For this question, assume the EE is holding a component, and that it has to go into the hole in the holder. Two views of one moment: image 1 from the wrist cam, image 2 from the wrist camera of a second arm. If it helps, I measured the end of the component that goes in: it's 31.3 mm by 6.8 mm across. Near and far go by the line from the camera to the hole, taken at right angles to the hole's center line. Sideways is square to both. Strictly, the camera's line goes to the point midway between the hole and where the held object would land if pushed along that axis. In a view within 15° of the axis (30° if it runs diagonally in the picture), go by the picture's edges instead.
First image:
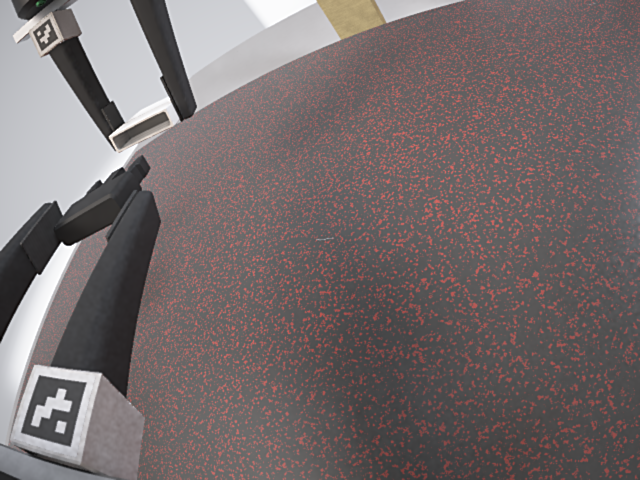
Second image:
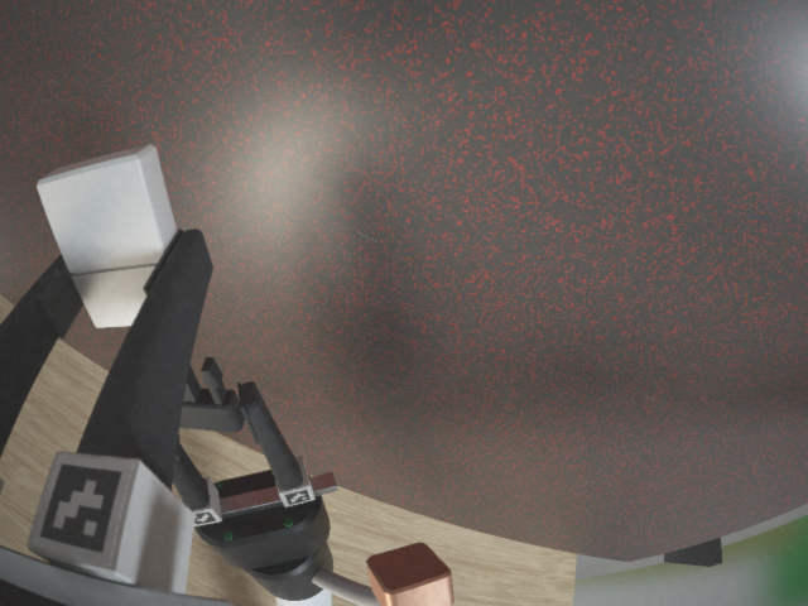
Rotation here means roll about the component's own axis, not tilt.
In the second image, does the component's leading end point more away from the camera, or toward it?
Toward
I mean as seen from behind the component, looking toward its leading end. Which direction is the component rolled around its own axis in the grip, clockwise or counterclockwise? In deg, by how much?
19 degrees counterclockwise
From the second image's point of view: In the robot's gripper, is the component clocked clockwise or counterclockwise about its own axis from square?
Clockwise
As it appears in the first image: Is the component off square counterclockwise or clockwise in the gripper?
Counterclockwise
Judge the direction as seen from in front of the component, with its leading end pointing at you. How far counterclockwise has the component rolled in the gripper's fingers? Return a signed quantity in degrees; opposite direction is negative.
-19
